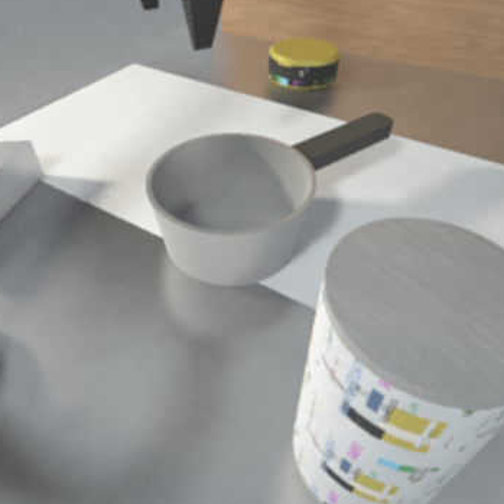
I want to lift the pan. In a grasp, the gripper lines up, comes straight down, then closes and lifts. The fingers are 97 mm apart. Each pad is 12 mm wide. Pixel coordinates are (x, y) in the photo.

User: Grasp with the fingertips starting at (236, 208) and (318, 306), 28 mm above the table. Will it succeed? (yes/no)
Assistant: yes
